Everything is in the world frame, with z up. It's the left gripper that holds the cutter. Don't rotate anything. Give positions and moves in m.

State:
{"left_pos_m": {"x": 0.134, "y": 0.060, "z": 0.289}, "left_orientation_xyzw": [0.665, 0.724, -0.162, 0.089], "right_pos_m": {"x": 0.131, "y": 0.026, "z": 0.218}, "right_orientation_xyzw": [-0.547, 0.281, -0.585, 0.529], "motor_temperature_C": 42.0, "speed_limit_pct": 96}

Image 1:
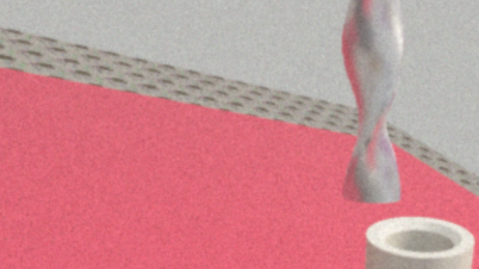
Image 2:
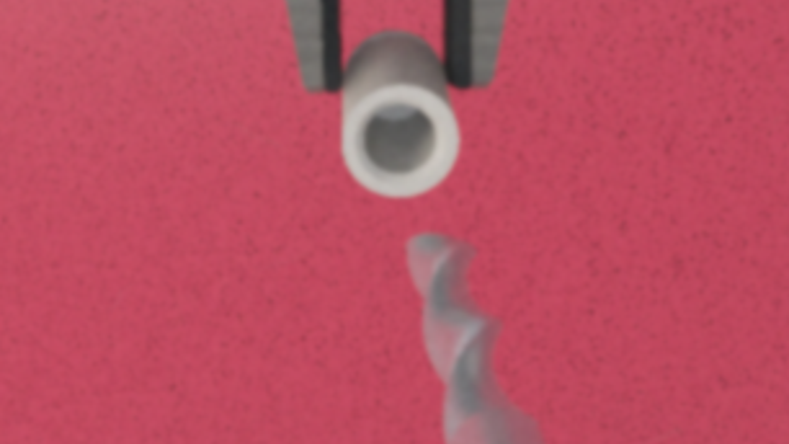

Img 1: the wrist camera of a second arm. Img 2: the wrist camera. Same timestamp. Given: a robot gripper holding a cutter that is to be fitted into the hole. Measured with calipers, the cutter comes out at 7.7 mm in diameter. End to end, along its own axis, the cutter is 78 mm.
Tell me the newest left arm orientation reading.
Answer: [0.665, 0.724, -0.162, 0.089]

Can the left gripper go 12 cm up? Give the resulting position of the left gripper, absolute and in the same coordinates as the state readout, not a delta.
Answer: {"x": 0.134, "y": 0.060, "z": 0.409}
